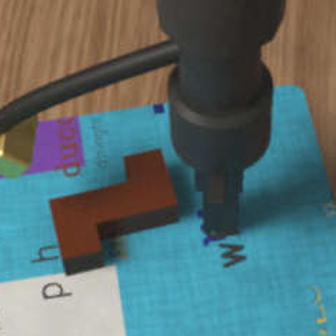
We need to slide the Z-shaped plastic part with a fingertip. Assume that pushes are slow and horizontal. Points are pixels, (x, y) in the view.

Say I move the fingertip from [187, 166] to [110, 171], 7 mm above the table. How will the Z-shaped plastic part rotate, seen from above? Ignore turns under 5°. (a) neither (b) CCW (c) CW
b
